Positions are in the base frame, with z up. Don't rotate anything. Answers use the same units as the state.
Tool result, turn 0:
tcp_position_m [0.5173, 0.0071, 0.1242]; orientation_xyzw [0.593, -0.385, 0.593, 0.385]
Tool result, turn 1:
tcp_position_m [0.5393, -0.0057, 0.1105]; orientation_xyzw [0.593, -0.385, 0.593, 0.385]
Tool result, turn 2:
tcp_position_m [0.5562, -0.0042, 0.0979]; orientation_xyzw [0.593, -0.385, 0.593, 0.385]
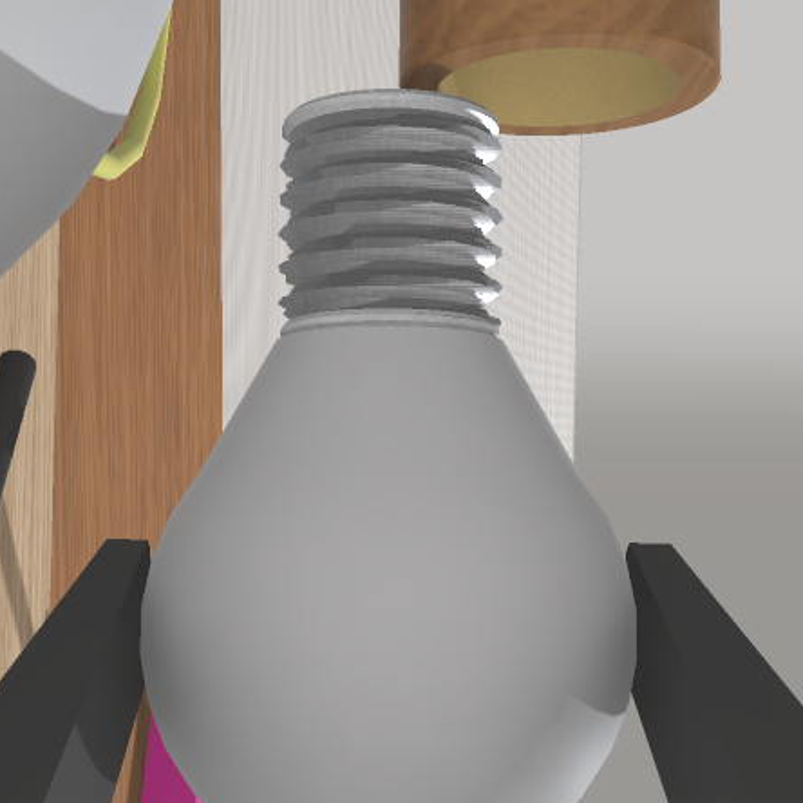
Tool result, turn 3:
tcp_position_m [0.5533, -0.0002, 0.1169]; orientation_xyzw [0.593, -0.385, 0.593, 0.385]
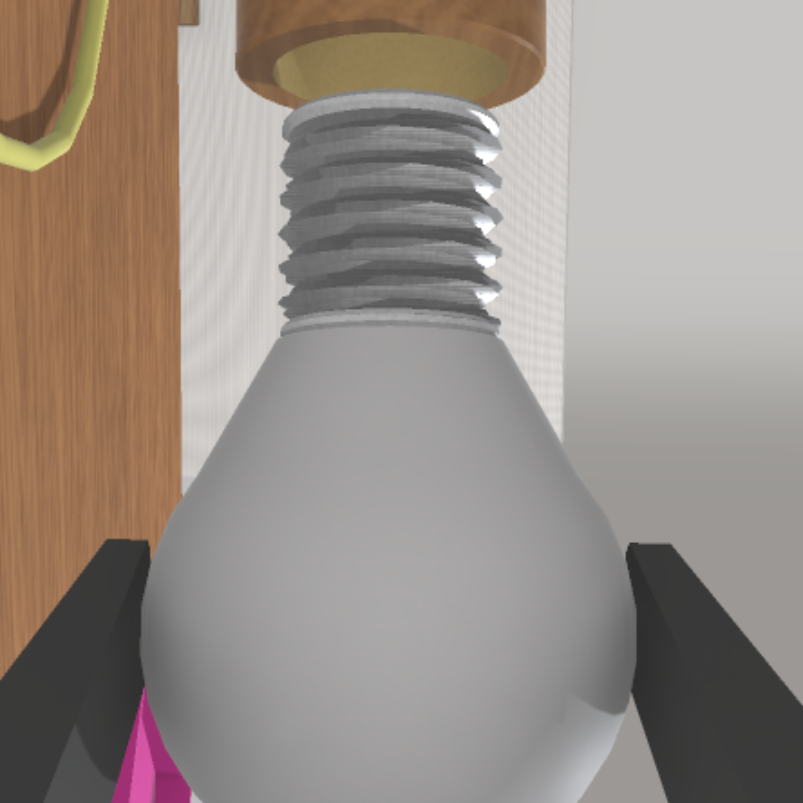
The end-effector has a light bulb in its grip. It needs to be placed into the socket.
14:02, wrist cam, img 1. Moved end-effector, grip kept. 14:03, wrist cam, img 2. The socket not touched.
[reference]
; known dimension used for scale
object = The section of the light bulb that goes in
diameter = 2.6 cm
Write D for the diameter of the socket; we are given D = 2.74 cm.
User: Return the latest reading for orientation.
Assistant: [0.593, -0.385, 0.593, 0.385]
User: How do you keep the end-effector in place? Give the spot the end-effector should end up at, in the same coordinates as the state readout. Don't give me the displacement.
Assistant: [0.5533, -0.0002, 0.1169]
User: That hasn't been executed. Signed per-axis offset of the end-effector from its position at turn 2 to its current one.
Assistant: [-0.0029, 0.0040, 0.0190]
